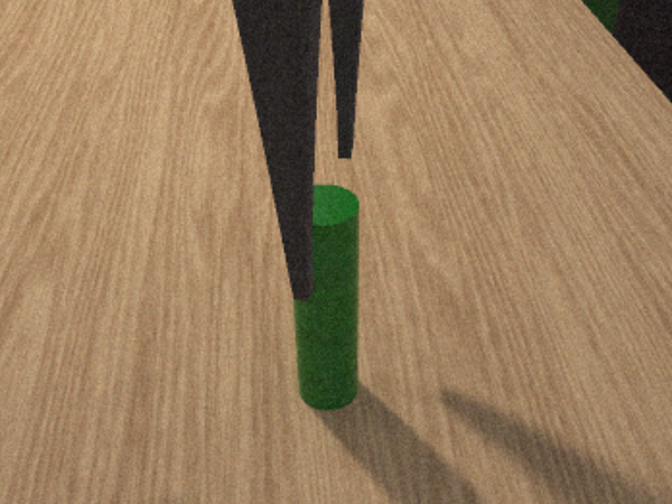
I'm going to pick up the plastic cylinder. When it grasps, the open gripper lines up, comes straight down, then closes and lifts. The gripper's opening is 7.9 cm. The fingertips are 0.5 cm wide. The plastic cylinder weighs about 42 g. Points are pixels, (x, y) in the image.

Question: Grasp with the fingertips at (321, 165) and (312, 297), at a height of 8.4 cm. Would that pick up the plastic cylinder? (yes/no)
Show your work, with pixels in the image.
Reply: Way in: clear.
The fingers overlap it by 0.9 cm from their tips.
Width at the pads: 2.5 cm
Once gripped, the pads press on it head-on.
Weight: about 42 g
Center of mass: (326, 304), 0.2 cm horizontally from the middle of where it's gripped
The pads can hold that.
Answer: yes
